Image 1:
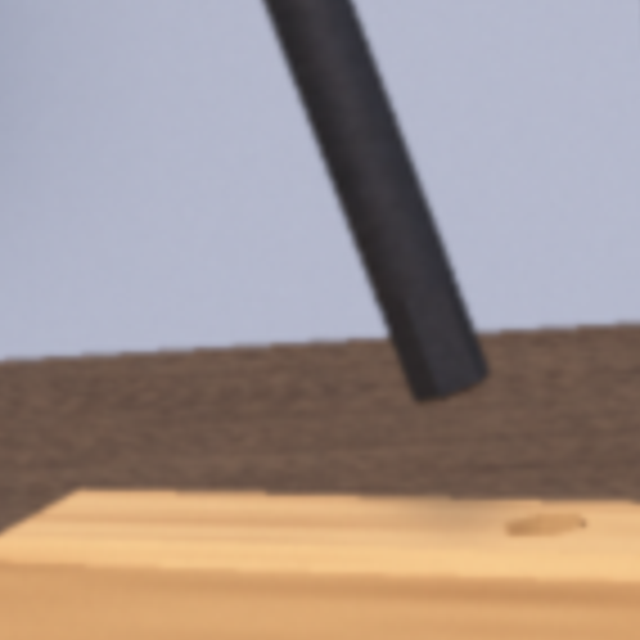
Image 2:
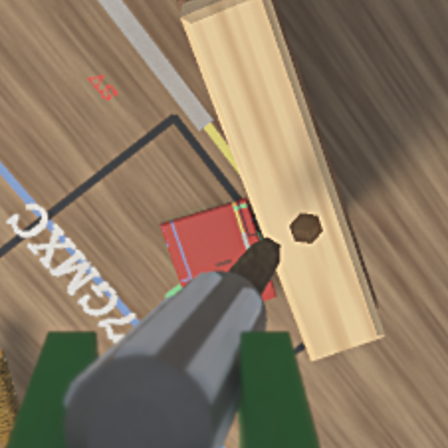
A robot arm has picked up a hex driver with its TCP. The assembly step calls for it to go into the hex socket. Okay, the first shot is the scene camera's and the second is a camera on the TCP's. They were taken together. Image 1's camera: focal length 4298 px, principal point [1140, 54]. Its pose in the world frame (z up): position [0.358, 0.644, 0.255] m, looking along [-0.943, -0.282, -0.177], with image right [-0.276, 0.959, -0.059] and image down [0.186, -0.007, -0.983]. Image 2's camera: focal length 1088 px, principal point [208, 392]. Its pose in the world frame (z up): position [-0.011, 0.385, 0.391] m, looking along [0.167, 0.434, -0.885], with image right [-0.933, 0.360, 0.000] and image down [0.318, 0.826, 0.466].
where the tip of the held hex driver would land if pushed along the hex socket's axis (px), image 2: [263, 229]
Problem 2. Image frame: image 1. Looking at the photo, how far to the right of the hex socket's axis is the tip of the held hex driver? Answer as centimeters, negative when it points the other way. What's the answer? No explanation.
-0.72
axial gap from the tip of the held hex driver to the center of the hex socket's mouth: 1.56 cm
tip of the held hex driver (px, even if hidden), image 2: [266, 252]
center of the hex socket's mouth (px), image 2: [306, 228]
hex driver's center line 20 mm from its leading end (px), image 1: [378, 188]
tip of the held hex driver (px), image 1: [454, 391]
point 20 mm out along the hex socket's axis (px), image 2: [313, 258]
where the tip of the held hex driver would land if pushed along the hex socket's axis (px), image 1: [468, 554]
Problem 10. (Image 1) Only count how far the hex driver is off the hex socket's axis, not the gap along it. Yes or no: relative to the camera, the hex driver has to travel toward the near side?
No
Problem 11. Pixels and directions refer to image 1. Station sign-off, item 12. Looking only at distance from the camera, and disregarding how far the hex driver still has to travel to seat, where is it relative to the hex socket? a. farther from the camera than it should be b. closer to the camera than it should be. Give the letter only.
b
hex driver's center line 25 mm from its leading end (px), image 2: [256, 266]
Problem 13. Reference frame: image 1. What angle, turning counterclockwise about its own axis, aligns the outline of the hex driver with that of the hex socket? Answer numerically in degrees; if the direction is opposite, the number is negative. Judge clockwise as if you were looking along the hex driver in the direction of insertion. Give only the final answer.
+21.1
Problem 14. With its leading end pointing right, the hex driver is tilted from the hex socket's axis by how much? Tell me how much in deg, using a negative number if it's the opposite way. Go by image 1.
+15.1
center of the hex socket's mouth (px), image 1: [544, 525]
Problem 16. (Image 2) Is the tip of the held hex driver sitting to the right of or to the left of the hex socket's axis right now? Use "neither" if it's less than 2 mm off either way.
left
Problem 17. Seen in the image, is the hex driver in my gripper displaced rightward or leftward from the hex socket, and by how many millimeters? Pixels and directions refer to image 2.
Leftward, 10.1 mm
